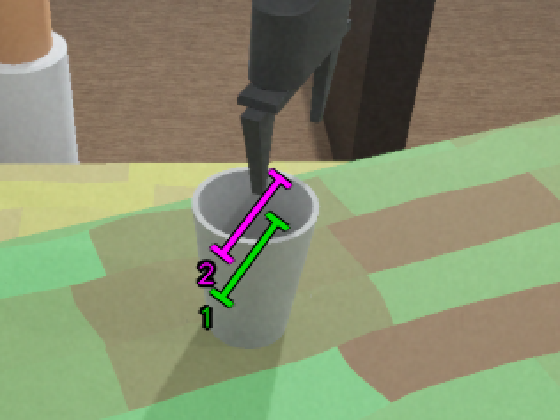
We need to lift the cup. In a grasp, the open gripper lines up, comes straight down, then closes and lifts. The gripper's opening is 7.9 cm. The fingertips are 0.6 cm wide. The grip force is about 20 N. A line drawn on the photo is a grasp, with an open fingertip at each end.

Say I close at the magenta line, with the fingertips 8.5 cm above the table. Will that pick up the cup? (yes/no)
yes
